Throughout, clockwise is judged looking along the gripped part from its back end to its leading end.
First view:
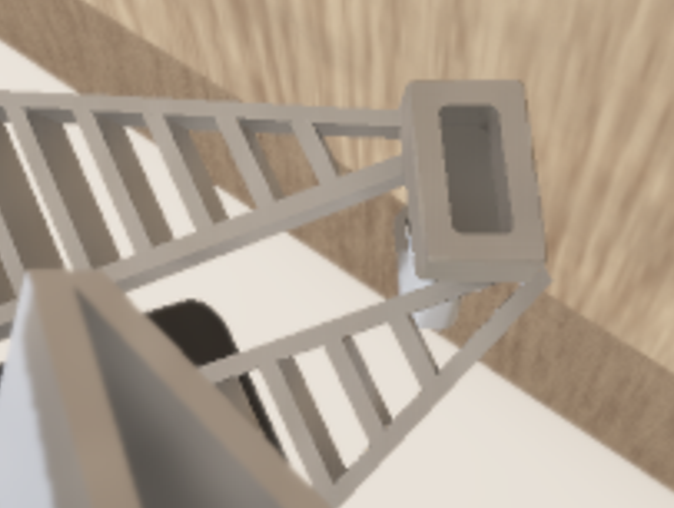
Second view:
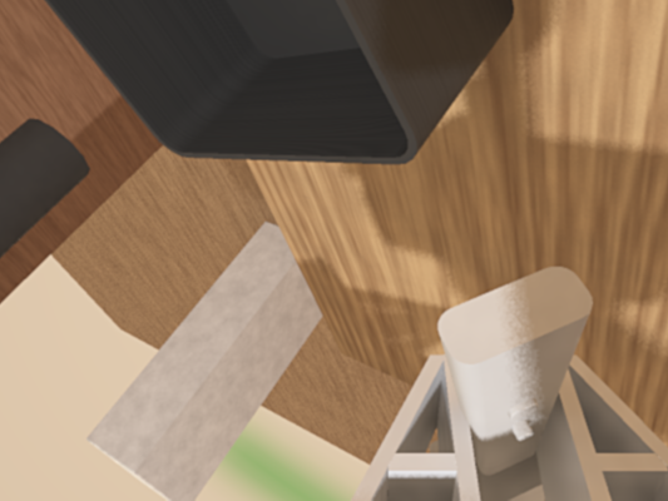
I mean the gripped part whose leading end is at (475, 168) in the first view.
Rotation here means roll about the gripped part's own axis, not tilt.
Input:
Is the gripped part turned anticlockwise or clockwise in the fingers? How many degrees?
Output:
anticlockwise, 22°

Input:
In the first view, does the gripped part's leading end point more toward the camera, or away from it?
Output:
toward

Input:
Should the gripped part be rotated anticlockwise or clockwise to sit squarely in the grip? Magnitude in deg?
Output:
clockwise, 22°

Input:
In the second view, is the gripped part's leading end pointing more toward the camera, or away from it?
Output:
away
